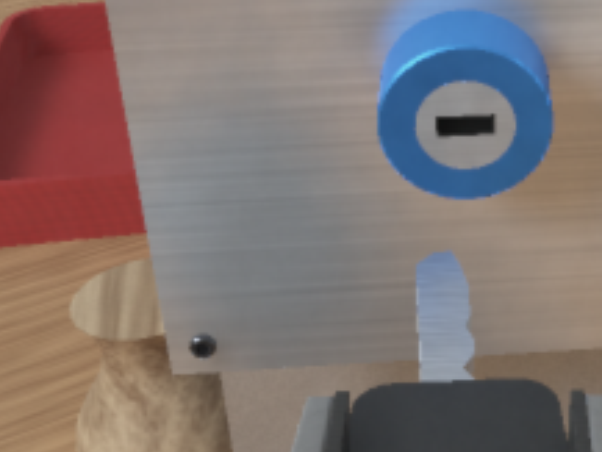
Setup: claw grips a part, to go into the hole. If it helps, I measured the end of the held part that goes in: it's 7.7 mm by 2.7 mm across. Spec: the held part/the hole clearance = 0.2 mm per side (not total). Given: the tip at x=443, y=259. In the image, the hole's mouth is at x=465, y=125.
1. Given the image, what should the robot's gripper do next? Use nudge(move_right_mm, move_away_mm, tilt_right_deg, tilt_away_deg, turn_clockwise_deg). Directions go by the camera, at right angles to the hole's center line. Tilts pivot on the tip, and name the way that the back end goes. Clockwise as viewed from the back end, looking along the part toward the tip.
nudge(3.0, -17.3, -3, 0, -4)
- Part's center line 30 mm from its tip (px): x=454, y=401
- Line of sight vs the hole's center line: 28°
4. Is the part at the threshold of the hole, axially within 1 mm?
No
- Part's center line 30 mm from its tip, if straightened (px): x=440, y=400
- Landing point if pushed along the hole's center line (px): x=443, y=232
